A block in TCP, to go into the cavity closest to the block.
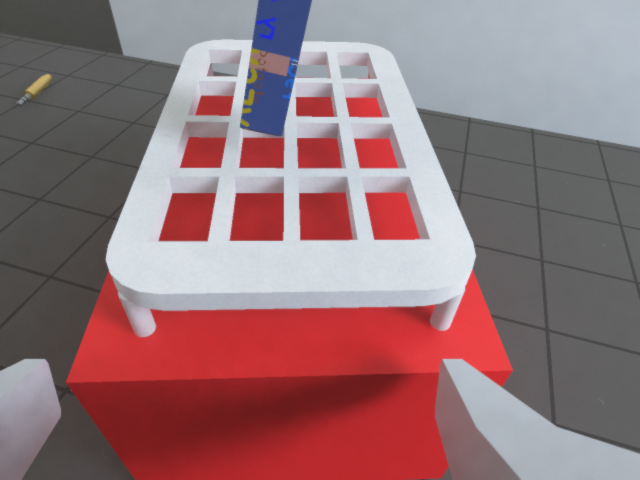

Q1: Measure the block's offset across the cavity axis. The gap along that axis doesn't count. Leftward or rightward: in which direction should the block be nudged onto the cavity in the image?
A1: Leftward

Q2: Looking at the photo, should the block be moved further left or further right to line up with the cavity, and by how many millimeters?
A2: Further left, 1 mm

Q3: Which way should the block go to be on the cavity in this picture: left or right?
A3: left

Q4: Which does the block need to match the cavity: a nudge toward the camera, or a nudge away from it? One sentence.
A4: It needs a nudge away from the camera.

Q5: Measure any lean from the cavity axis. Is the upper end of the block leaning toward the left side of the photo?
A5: No

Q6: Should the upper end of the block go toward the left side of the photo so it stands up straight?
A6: Yes

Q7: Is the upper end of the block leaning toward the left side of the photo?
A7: No
